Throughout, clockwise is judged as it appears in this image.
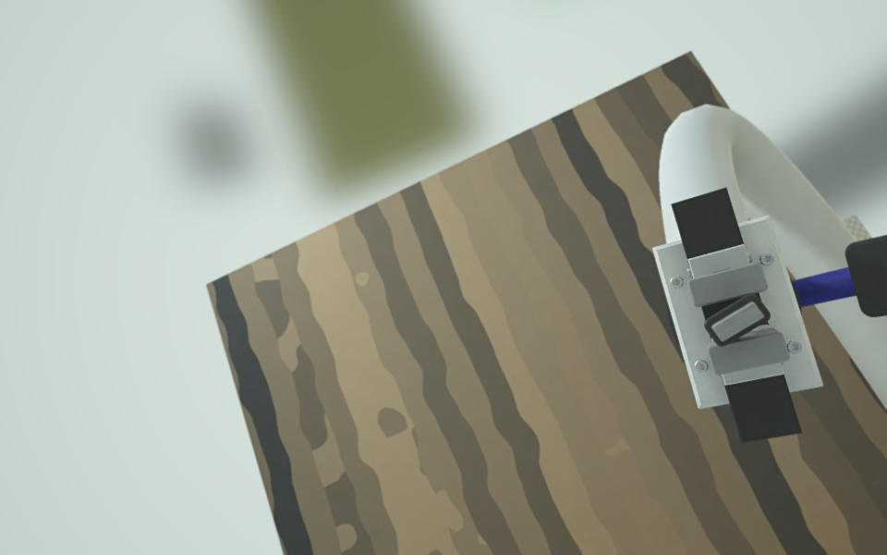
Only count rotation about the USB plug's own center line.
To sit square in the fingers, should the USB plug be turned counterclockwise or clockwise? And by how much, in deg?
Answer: 19° clockwise
